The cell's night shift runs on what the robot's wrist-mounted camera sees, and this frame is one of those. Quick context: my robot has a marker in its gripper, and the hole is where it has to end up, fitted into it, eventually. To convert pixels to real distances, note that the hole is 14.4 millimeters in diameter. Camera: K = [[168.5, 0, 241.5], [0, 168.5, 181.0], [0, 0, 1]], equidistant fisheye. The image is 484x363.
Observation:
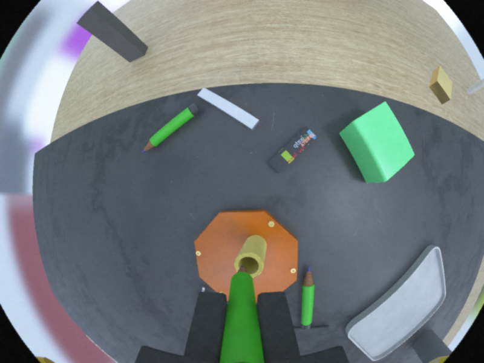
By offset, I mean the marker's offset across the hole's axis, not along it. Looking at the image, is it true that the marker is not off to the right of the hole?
Yes
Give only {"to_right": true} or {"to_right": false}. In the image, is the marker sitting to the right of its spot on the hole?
{"to_right": false}
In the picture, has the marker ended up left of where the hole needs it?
Yes
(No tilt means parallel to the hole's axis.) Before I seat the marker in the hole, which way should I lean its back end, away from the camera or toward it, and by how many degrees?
Away from the camera, by 6 degrees.
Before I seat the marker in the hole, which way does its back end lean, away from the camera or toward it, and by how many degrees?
Toward the camera, by 6 degrees.
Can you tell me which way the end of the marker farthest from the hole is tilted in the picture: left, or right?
Right
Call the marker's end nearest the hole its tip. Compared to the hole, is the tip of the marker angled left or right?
Left.
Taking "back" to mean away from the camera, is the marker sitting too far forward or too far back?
too far back
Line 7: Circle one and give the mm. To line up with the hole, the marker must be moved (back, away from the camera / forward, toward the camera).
Forward, toward the camera, 2.1 mm
